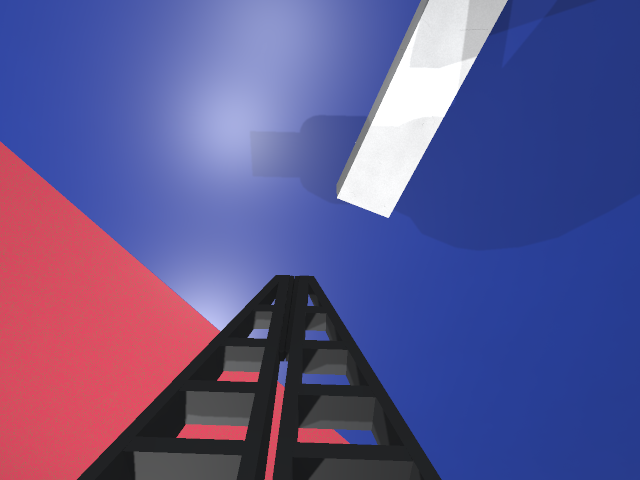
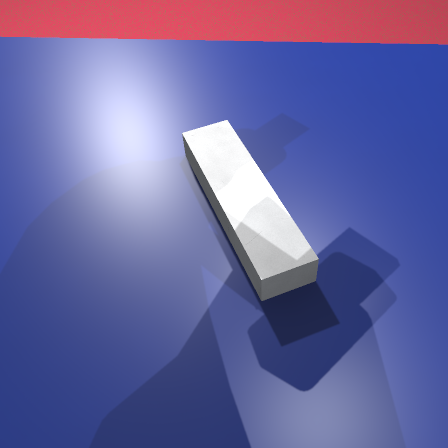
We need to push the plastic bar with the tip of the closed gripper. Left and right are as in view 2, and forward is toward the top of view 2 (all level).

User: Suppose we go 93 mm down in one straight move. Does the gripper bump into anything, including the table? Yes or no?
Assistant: No
